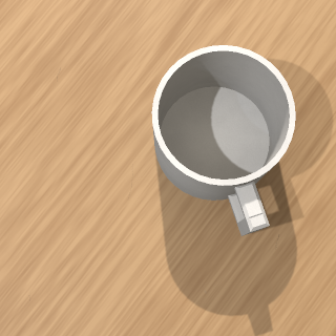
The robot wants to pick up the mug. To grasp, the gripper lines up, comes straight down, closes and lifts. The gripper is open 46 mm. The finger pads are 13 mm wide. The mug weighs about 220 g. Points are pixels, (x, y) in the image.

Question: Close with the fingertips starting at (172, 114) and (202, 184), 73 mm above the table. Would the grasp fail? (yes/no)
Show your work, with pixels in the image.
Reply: Way in: a finger hits the mug at (213, 178).
Answer: yes
